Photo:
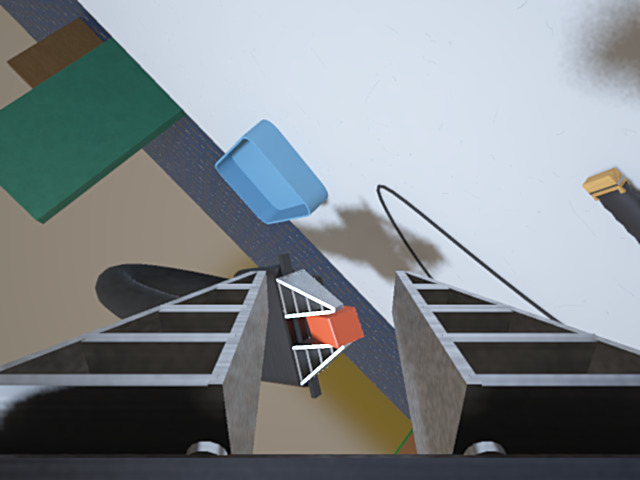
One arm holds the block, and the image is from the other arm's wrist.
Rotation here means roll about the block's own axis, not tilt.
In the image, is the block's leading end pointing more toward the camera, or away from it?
toward
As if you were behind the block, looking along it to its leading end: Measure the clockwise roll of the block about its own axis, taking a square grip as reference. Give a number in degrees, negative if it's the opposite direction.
+4
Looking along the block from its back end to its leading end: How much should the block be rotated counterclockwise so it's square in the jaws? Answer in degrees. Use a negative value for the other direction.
+4
